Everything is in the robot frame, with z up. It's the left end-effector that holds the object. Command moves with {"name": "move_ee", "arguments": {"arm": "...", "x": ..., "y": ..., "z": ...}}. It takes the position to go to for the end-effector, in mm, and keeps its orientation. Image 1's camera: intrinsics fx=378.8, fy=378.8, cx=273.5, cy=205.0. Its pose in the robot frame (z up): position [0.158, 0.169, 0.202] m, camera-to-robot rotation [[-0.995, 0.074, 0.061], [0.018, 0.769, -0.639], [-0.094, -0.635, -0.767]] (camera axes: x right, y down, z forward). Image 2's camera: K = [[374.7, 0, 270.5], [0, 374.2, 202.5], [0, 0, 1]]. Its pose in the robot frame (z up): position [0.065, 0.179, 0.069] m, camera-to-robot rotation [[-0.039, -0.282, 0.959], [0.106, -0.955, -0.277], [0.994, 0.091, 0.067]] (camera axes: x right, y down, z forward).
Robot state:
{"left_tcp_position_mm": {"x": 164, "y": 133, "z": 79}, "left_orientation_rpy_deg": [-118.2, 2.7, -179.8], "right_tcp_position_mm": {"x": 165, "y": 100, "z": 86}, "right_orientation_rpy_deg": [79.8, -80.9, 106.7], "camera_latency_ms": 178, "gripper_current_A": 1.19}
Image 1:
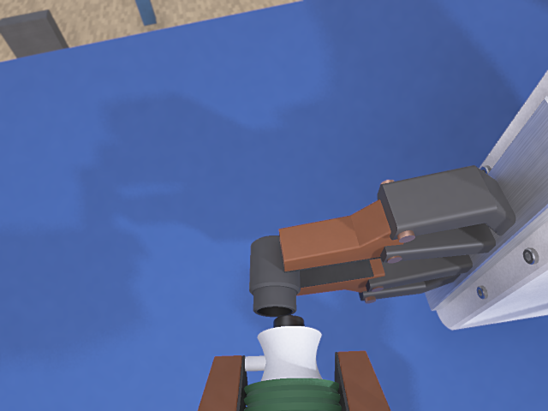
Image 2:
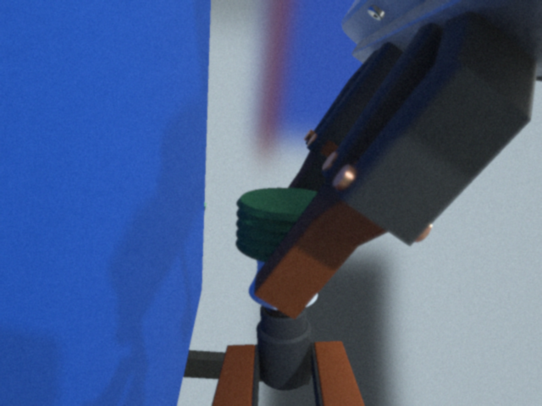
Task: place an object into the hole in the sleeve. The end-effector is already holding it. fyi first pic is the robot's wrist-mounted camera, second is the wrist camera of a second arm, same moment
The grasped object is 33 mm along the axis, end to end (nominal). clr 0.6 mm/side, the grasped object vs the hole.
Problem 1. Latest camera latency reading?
178 ms
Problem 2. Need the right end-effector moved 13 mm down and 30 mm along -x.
{"name": "move_ee", "arguments": {"arm": "right", "x": 135, "y": 100, "z": 73}}
